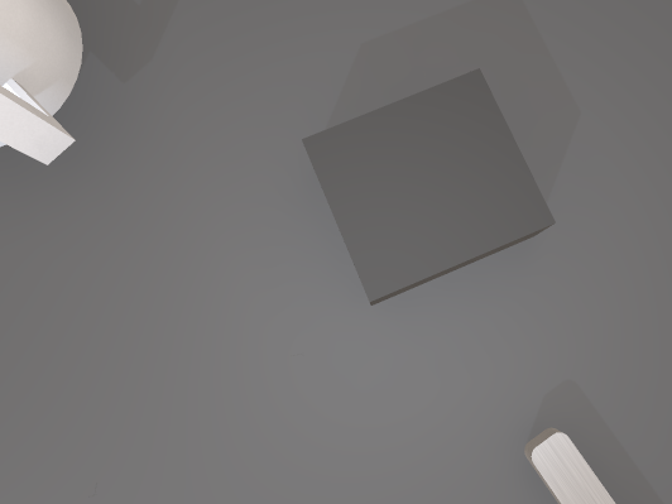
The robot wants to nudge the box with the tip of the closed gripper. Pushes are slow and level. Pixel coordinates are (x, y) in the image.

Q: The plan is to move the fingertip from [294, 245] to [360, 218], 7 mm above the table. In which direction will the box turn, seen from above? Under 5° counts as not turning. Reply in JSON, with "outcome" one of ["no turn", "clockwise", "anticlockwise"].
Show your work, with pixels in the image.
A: In the image, it goes mostly right.
The center of mass is at [423, 190].
The push's line passes through the center of mass.
Pushing right, through the center of mass, slides it with almost no turn.
Answer: {"outcome": "no turn"}
